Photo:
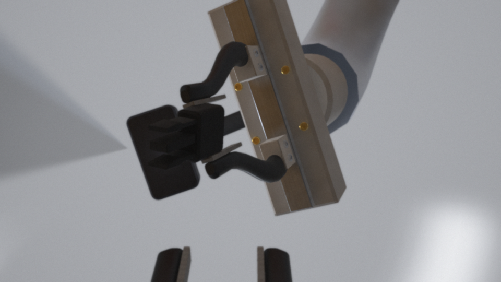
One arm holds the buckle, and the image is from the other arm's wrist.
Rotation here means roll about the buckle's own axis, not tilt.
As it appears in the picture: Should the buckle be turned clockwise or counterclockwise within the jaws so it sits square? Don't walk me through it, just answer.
counterclockwise

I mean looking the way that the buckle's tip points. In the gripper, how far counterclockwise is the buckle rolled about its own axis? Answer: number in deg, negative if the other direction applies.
24.0

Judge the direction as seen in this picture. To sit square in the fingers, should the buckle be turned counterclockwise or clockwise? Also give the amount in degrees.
counterclockwise, 24.0°

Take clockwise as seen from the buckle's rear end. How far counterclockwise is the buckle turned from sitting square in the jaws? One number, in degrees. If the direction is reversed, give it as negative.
24.0
